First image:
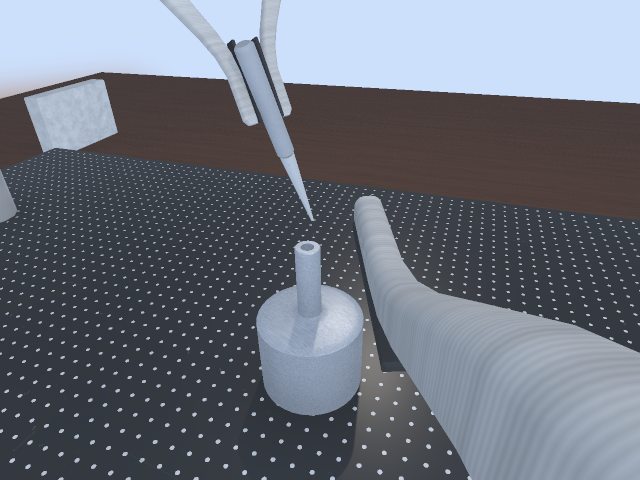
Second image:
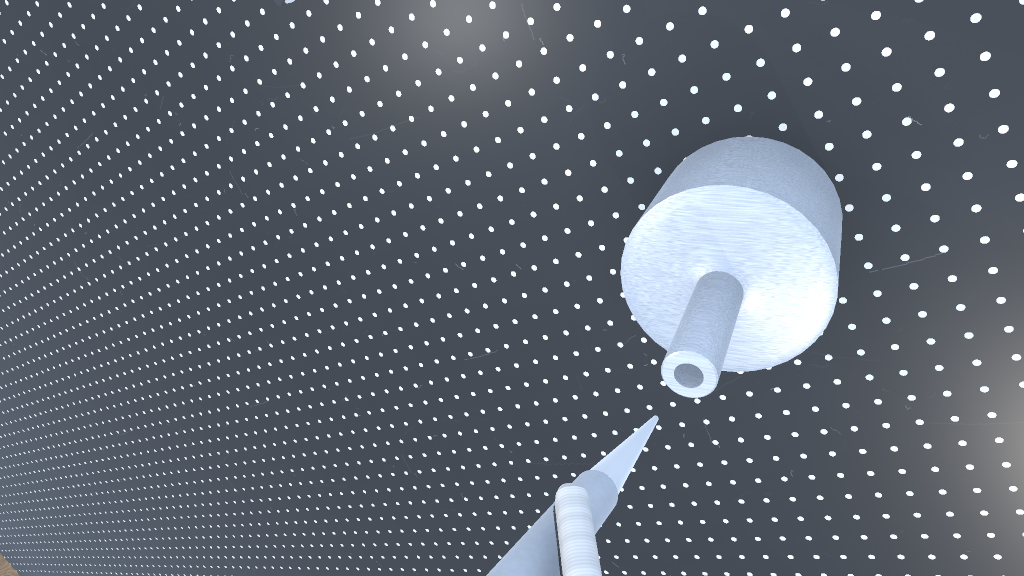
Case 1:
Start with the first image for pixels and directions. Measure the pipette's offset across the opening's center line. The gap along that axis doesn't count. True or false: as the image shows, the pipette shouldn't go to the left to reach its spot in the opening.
False
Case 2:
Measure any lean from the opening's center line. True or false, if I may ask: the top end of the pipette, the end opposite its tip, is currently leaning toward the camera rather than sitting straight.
True
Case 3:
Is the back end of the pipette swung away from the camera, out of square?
No
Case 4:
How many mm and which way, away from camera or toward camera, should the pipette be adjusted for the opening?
2 mm away from the camera.
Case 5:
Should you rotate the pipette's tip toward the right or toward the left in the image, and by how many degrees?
Toward the left, 14°
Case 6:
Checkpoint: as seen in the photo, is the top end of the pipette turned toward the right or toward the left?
left
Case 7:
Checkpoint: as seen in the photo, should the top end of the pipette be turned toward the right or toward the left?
right
